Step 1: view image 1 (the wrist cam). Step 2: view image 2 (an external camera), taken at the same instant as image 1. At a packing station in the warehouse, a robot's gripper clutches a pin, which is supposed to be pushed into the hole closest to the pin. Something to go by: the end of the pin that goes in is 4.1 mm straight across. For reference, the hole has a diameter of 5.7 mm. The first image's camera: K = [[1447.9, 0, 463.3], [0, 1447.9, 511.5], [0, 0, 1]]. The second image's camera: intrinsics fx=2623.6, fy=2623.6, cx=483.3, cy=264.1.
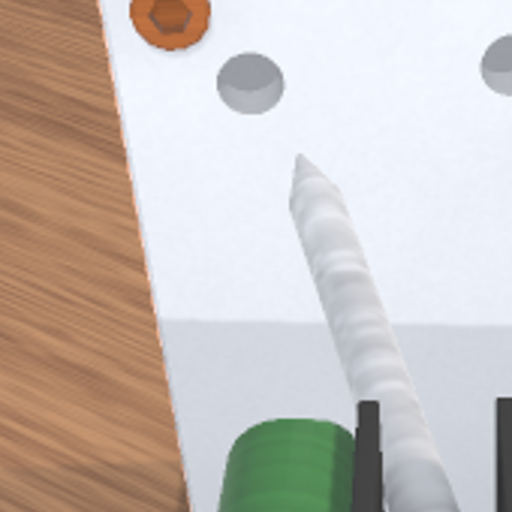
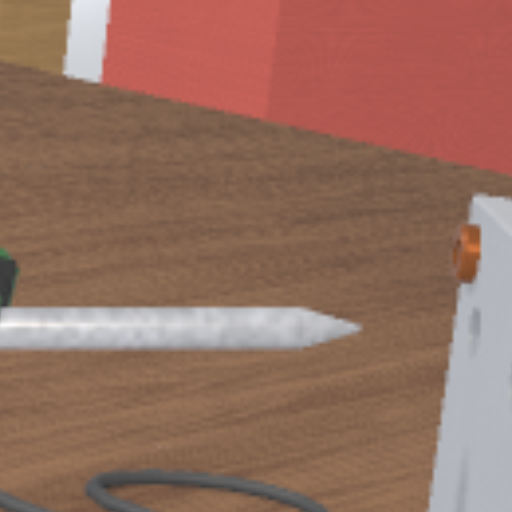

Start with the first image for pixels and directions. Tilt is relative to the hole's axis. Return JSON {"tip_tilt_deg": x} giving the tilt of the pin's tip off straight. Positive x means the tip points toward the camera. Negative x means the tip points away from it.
{"tip_tilt_deg": 4}
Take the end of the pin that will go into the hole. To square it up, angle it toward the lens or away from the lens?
Away from the lens
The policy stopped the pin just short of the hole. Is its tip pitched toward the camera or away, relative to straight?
Its tip is pitched toward the camera.
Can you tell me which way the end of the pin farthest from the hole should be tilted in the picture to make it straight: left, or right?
Left
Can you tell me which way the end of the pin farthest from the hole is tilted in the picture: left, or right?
Right
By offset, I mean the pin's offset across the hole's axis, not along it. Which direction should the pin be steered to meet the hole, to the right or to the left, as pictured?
It should be steered to the left.
